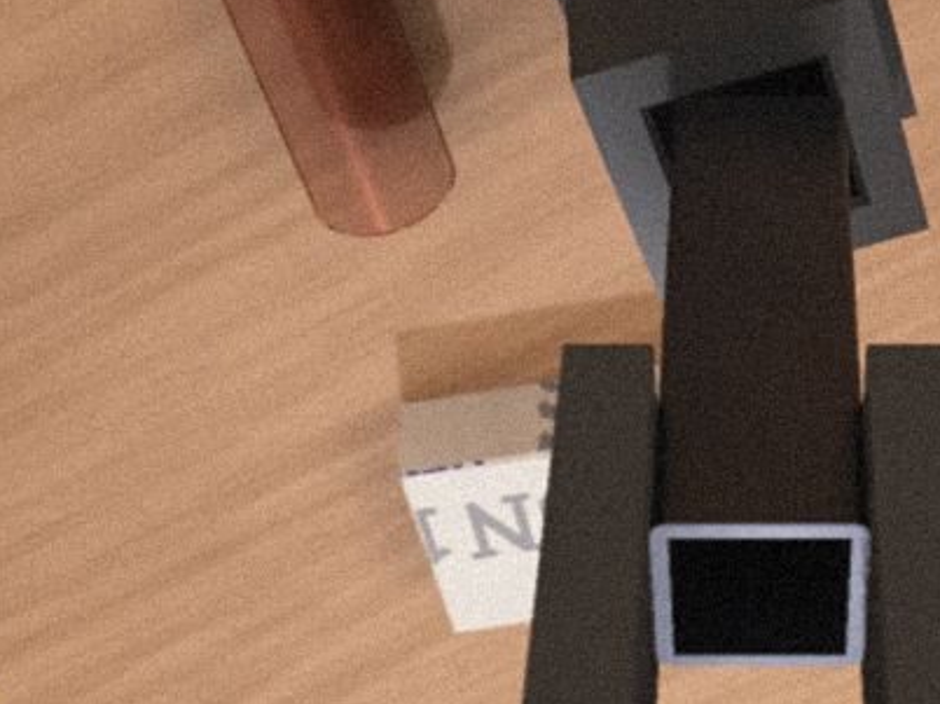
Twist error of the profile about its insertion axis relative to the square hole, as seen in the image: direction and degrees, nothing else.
clockwise 15.4°
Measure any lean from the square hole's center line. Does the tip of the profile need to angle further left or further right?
Further left
